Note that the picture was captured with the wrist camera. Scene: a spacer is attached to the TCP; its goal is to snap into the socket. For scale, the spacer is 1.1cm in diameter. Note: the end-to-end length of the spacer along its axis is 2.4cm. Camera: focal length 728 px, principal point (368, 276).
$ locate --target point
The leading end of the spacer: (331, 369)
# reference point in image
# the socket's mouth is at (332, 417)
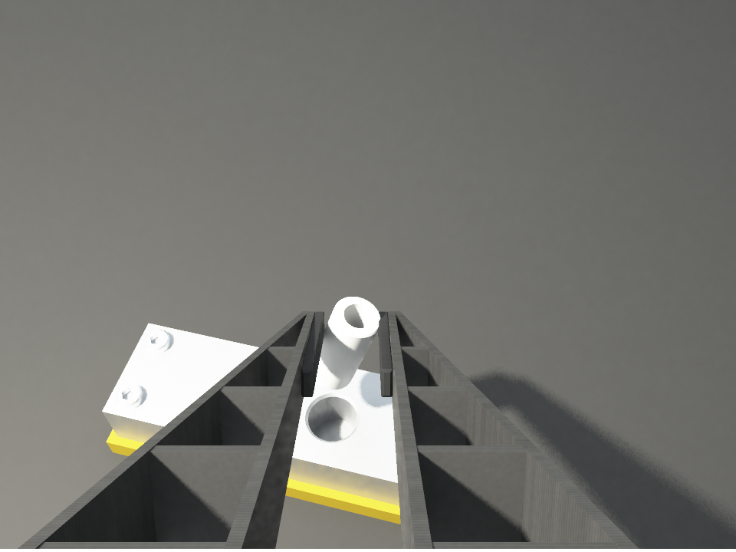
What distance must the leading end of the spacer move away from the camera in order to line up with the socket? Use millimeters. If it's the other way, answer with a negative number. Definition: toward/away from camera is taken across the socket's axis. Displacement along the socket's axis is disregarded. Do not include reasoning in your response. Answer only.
-4.4
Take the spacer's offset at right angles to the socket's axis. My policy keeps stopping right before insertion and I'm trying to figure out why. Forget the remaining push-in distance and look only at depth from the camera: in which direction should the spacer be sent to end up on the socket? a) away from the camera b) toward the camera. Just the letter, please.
b
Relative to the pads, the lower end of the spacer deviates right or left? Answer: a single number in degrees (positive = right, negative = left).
-16
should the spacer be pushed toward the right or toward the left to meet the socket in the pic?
toward the left
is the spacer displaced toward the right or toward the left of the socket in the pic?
toward the right
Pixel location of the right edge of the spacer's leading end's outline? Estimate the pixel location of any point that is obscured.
(353, 371)
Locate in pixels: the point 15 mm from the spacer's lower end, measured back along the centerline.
(347, 337)
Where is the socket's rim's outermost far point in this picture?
(330, 395)
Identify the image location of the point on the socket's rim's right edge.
(357, 415)
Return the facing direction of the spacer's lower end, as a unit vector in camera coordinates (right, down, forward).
[-0.28, 0.59, 0.75]
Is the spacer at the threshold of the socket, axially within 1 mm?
no
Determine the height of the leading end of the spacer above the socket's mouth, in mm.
16.6
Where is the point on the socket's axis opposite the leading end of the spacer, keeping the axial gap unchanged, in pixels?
(329, 385)
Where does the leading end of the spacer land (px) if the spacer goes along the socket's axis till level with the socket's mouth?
(334, 402)
